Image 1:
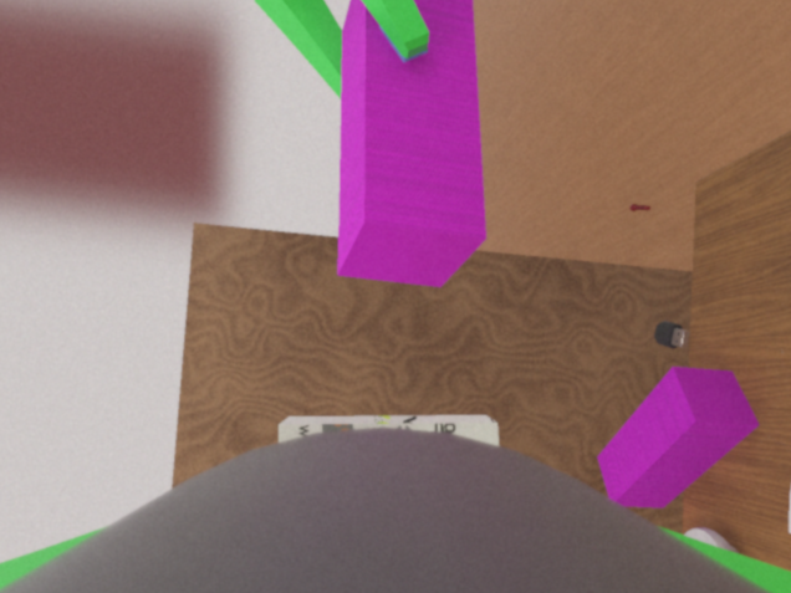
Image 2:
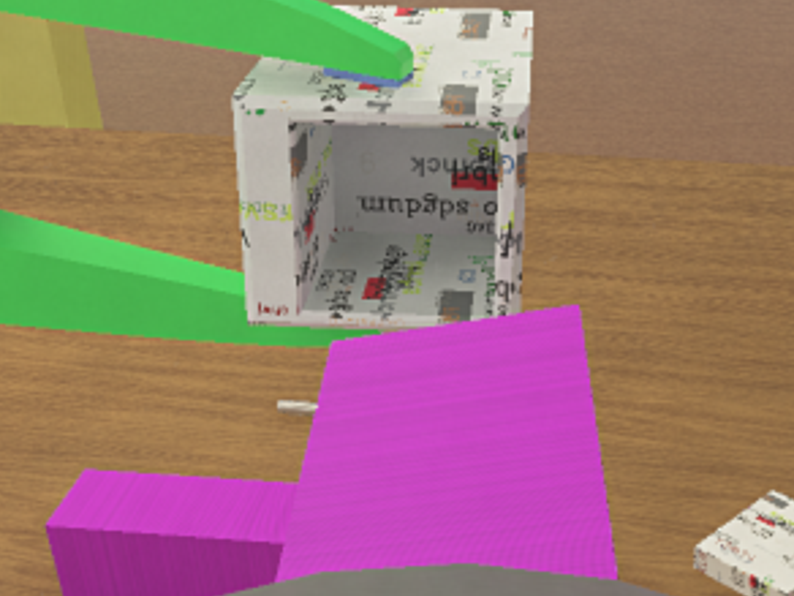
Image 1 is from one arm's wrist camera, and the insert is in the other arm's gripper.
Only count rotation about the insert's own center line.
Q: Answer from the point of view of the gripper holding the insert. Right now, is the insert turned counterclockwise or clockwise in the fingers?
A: counterclockwise
